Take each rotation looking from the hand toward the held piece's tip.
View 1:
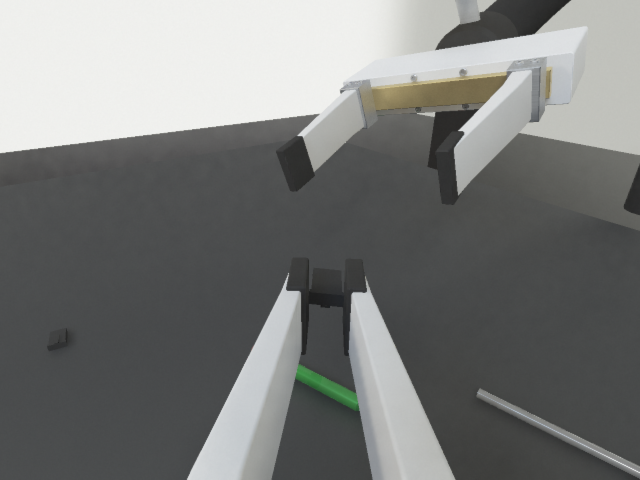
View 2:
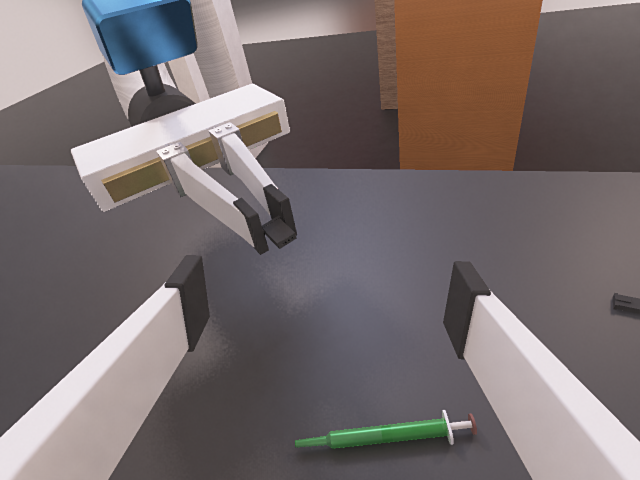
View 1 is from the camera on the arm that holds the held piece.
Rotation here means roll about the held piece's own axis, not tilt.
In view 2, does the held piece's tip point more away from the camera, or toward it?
toward
